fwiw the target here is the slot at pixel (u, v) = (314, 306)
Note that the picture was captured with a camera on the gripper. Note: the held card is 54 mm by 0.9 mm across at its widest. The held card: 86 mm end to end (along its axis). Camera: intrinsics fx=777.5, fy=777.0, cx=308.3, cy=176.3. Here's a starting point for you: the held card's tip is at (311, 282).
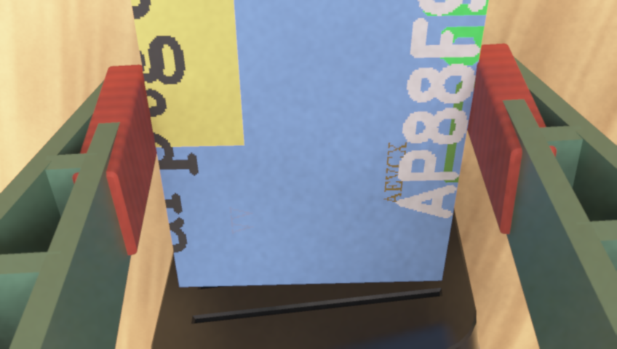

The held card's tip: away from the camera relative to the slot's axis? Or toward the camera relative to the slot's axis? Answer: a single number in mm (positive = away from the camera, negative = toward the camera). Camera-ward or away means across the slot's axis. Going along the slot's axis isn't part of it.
-4

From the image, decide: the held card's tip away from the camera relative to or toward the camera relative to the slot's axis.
Toward

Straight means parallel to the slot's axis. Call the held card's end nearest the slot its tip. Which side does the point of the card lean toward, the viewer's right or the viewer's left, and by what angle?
The viewer's left, 9°

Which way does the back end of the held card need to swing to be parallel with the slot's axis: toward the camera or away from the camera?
Away

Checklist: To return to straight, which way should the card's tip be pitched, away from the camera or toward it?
The tip should be pitched 7° toward the camera.

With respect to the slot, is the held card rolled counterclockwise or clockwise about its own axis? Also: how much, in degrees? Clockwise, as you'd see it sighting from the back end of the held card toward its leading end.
Counterclockwise, 2°

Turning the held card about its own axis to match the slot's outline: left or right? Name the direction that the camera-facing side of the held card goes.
Left
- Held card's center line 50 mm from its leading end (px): (311, 81)
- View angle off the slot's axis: 45°
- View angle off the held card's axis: 41°
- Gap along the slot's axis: 11 mm
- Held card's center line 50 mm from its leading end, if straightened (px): (260, 70)
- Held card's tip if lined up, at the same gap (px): (305, 269)
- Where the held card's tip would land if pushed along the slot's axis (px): (319, 319)
